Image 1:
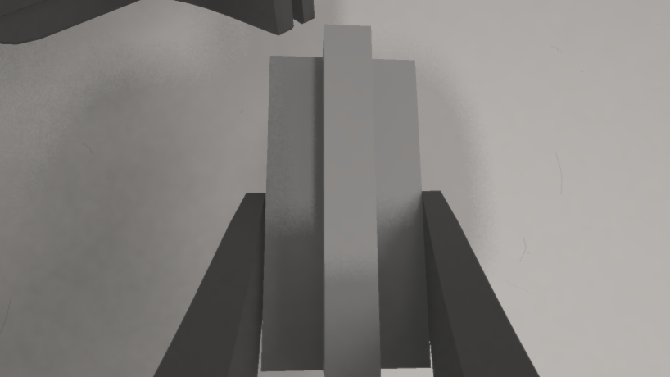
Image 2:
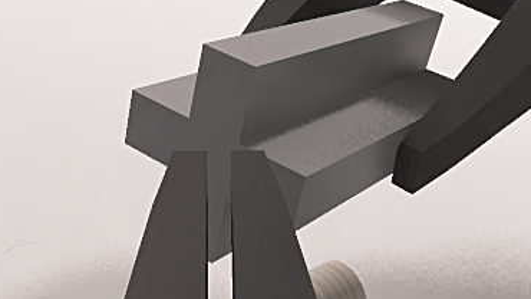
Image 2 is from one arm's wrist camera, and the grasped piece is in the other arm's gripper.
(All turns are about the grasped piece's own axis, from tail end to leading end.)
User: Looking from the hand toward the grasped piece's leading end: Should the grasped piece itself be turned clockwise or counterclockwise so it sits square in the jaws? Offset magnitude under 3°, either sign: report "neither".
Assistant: counterclockwise
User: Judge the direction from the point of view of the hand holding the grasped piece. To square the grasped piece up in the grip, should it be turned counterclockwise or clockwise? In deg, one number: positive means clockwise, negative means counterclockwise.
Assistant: -4.4
